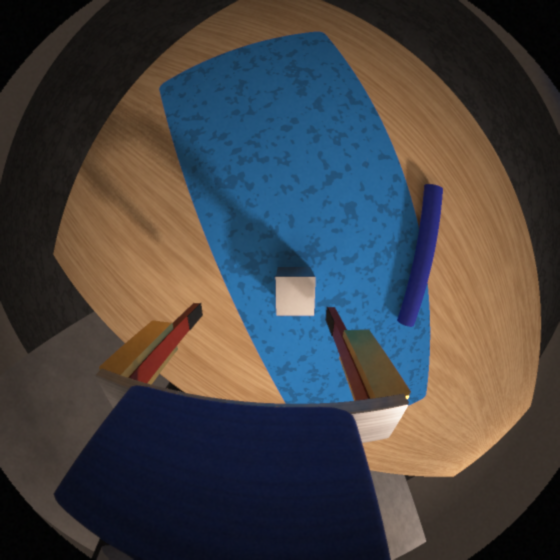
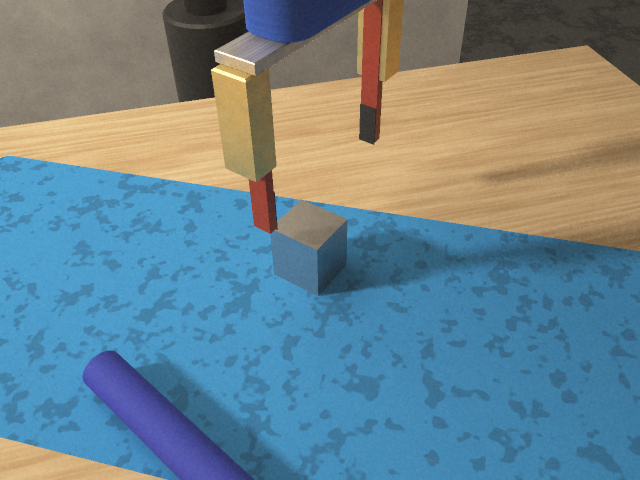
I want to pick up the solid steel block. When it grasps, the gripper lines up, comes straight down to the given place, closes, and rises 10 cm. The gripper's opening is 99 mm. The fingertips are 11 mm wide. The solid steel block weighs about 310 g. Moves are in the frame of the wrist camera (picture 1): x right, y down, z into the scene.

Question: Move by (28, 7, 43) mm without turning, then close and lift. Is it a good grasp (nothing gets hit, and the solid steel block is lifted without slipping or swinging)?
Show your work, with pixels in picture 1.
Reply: Open fingertips: (244, 310) and (343, 312)
Their height above the table: 9 mm
Way in: clear.
Between the pads: nothing. They close 4 mm to the side of it.
Answer: No

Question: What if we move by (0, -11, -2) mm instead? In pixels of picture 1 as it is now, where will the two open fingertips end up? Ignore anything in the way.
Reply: (201, 296) and (326, 299)
